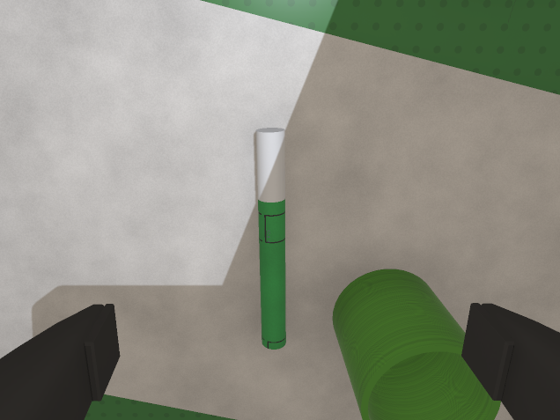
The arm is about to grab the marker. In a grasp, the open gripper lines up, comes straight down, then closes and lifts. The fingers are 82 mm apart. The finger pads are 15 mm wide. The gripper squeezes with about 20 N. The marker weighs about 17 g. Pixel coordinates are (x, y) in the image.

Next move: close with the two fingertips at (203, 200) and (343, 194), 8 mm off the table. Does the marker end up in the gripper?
Yes
